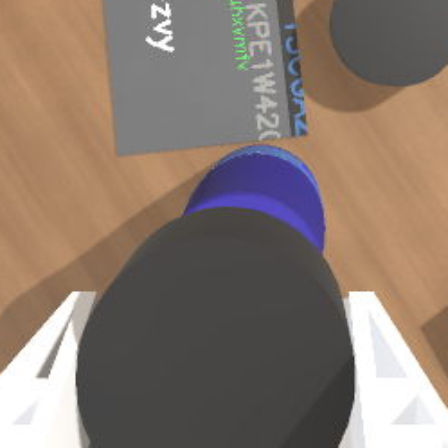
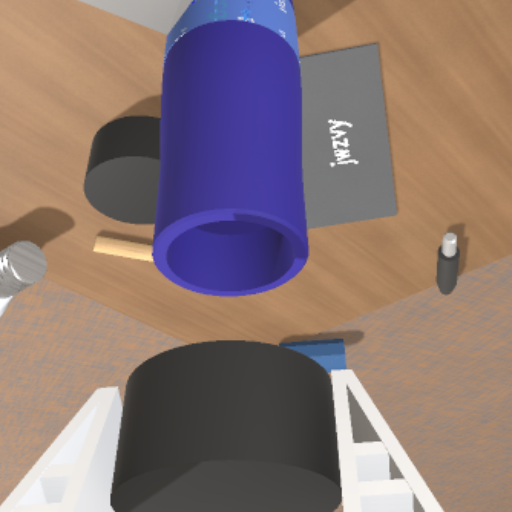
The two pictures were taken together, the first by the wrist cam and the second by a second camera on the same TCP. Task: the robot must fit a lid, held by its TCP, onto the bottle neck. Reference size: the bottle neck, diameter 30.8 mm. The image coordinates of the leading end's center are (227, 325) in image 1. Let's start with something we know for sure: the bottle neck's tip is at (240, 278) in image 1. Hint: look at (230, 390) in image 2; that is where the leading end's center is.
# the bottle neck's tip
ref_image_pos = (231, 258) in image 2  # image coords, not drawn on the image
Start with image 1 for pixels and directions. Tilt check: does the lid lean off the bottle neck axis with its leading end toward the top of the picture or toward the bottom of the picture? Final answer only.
up
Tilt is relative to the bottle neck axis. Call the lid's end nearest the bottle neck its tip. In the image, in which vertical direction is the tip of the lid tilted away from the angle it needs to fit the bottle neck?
Up
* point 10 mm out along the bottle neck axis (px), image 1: (235, 294)
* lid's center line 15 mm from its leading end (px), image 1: (217, 368)
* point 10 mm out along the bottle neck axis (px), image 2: (230, 304)
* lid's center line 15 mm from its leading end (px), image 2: (228, 485)
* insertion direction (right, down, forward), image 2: [-0.05, -0.73, 0.68]
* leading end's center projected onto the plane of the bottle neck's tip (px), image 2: (231, 258)
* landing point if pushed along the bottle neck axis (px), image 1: (240, 278)
